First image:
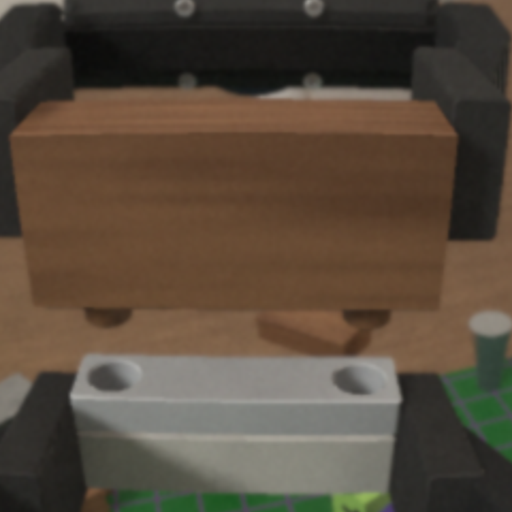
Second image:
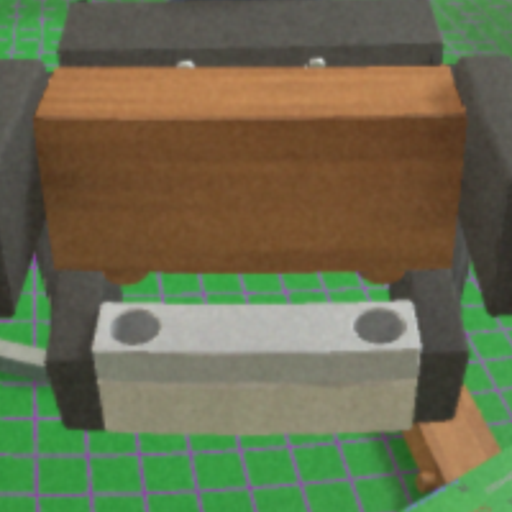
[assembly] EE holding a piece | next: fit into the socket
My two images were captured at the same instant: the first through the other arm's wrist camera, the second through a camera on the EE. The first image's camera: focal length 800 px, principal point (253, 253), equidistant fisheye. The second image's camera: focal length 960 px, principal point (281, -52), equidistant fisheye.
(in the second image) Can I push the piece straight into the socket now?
Yes. It's lined up and straight, so slide it straight in.
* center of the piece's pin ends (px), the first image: (236, 318)
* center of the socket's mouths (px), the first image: (236, 377)
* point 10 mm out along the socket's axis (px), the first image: (235, 331)
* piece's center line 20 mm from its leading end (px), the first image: (234, 214)
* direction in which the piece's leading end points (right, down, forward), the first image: [0.01, 0.89, 0.45]
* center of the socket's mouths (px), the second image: (256, 327)
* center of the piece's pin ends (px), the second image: (253, 274)
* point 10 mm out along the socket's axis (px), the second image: (255, 287)
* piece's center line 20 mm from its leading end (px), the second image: (251, 181)
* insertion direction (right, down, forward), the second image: [0.00, 0.94, 0.34]
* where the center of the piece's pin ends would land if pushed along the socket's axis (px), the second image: (254, 326)
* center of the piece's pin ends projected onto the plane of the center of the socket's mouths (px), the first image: (237, 378)

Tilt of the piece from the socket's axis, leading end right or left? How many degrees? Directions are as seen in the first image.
0 degrees
